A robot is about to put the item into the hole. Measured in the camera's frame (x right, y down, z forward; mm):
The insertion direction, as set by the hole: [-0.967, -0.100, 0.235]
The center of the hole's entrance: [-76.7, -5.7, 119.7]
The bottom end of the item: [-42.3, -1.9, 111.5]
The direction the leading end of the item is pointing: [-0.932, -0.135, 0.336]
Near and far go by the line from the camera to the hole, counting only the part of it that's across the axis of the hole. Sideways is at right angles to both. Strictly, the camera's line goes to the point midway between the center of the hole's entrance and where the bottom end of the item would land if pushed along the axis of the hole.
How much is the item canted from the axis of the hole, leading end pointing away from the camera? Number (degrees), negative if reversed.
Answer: +6.0

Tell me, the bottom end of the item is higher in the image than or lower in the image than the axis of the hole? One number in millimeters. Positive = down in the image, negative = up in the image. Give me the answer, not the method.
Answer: 0

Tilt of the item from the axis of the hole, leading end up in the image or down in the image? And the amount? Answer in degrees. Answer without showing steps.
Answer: Up, 2.3°
